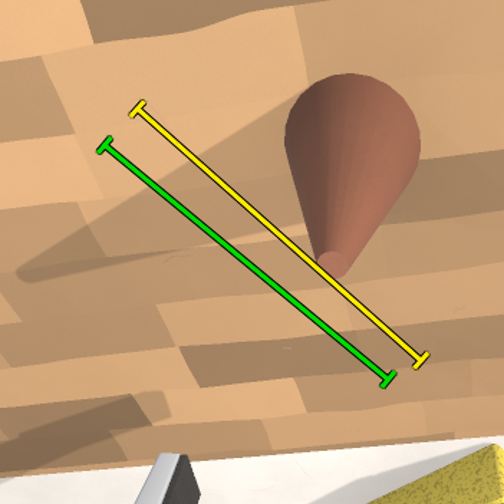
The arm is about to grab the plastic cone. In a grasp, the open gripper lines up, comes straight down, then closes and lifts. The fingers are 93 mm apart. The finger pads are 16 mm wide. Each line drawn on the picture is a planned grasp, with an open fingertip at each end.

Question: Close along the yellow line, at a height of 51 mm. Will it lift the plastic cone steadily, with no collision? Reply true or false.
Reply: false
